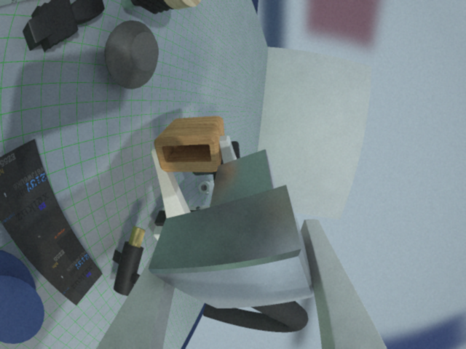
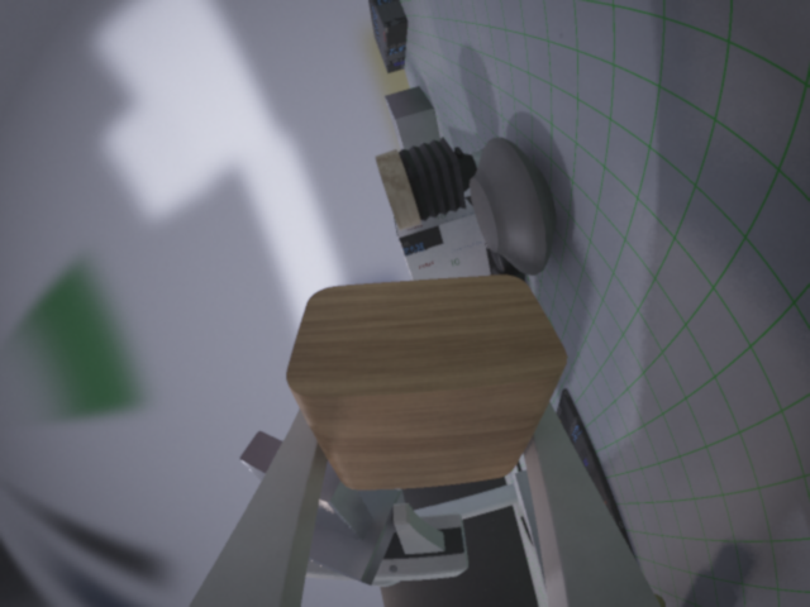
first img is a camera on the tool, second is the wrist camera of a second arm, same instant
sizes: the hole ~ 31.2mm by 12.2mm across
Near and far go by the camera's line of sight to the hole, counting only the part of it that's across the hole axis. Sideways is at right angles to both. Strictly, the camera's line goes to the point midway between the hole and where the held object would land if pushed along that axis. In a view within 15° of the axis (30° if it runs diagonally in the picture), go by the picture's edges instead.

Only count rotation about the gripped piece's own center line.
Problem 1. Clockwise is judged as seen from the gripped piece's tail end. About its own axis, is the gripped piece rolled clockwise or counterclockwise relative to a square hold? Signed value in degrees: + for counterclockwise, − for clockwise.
21.8
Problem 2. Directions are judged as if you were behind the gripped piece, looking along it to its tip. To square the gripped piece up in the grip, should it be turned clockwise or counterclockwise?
Clockwise
